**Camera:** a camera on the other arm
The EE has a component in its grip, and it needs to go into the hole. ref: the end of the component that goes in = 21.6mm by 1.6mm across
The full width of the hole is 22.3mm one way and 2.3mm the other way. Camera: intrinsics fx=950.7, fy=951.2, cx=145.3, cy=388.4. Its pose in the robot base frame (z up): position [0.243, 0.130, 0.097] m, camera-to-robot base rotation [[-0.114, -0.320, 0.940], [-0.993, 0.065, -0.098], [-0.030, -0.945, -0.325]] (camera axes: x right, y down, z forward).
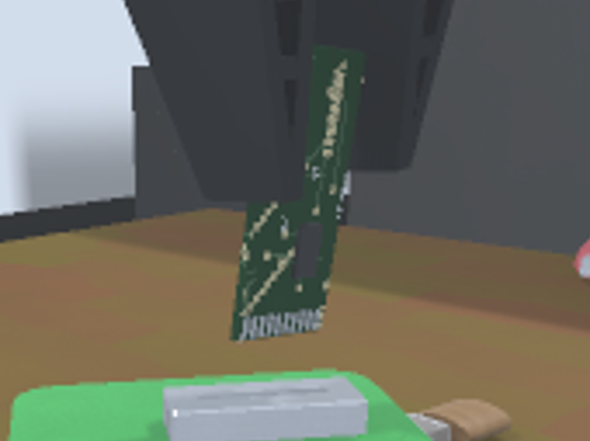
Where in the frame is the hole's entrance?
(262, 393)
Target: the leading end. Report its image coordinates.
(277, 335)
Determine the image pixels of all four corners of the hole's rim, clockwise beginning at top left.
(197, 395), (324, 387), (327, 391), (199, 399)
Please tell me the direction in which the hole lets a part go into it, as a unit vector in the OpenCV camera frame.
[0.03, 0.95, 0.33]
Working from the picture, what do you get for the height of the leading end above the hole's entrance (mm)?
10.4 mm
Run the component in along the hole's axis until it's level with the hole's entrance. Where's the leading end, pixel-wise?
(276, 393)
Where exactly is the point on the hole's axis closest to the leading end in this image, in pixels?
(263, 335)
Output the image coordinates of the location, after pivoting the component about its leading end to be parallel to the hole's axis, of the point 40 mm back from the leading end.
(281, 86)
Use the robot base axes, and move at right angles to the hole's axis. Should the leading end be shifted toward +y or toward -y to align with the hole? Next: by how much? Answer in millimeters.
+y, 2.3 mm
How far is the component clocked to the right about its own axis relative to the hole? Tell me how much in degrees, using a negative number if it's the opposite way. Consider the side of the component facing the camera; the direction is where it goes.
35.5
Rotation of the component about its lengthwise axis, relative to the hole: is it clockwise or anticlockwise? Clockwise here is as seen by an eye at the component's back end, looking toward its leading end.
anticlockwise
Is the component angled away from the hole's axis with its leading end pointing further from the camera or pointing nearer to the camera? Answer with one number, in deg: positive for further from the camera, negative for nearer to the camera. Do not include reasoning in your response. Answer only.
-1.9
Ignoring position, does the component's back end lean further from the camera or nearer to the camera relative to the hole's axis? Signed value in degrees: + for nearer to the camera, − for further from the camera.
-1.9
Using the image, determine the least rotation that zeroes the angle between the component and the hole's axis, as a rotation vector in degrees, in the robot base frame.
[-8, 0, 0]
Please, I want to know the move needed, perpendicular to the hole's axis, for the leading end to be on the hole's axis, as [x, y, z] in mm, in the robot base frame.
[0.2, 2.3, 0.0]
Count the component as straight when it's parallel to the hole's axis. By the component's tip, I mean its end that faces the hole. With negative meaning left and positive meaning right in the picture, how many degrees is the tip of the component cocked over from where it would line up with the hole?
-7.4°
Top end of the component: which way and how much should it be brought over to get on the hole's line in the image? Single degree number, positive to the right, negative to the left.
-7.4°
